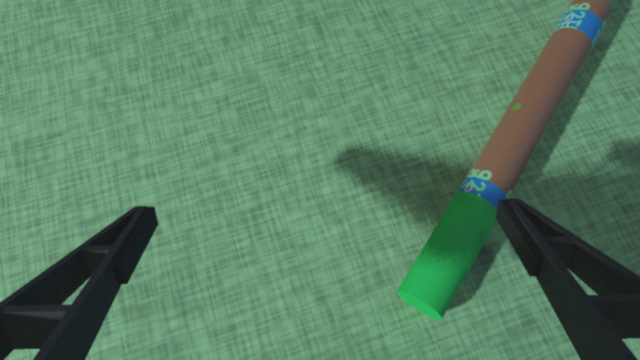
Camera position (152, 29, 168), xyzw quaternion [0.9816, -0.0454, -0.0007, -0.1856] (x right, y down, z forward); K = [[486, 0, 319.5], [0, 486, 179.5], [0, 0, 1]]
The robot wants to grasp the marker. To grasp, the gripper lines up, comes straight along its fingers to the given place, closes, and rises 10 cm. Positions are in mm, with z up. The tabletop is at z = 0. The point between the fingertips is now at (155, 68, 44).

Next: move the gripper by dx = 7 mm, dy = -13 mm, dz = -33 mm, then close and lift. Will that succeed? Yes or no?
No
